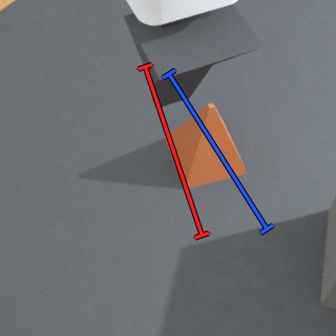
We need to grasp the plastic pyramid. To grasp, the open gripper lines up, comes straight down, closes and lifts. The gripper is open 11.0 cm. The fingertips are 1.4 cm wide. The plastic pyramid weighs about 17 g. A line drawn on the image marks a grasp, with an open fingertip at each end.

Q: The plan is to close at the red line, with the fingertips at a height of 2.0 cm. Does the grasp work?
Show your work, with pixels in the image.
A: Open fingertips: [145, 66] and [201, 235]
Way in: clear.
Between the pads: nothing. They close 0.3 cm to the side of it.
Answer: No.
